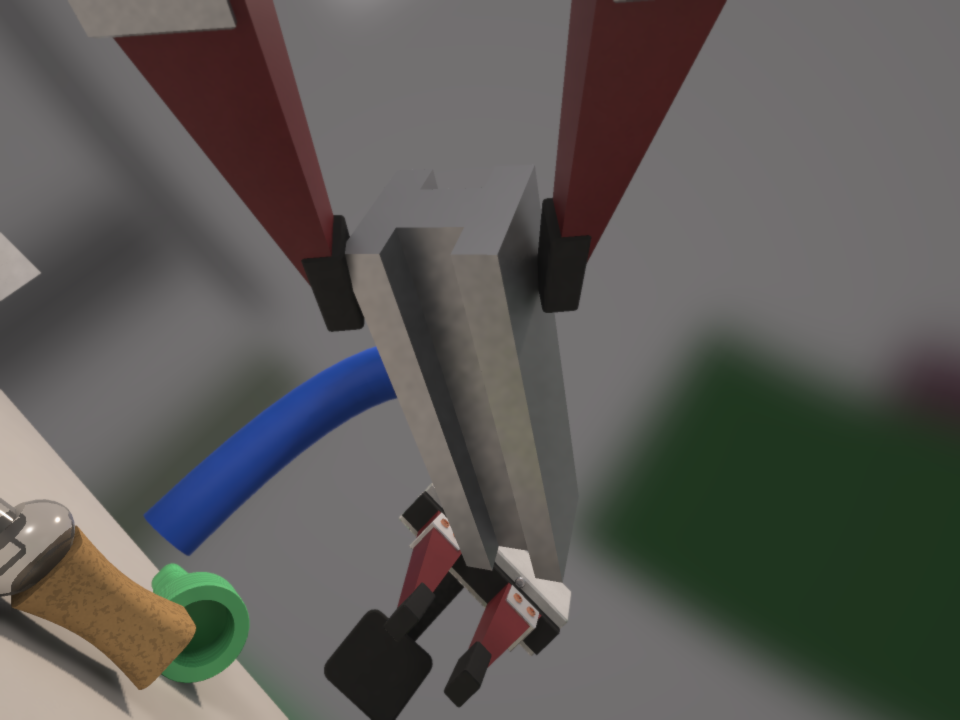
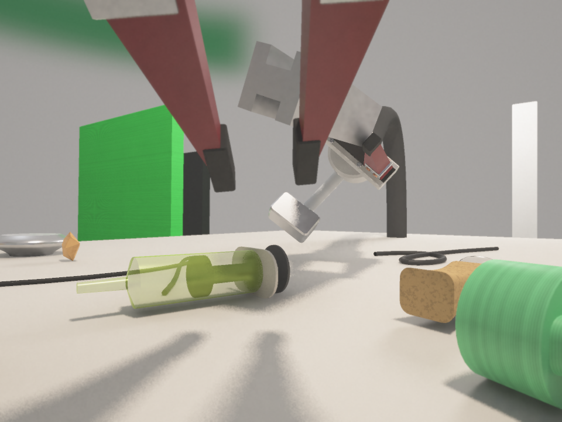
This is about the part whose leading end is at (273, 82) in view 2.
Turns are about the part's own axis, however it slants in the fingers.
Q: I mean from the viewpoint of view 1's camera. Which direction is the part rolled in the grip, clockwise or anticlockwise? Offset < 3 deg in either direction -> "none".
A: clockwise

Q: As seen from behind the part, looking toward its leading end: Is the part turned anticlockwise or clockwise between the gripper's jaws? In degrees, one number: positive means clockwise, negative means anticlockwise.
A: 21

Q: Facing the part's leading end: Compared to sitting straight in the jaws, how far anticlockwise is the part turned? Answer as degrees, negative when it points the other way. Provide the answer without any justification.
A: 21
